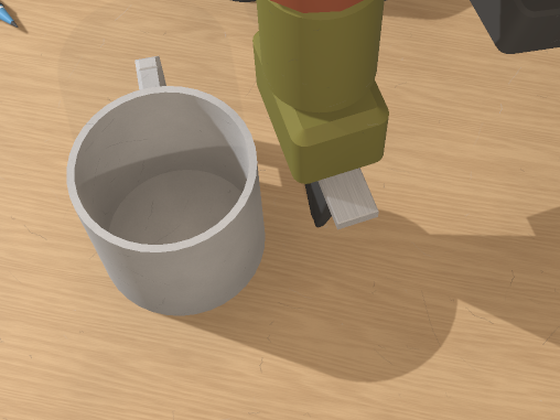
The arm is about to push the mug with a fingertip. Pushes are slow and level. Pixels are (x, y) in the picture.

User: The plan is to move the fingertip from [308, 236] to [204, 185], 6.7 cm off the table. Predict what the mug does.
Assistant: It slides along with almost no turn.
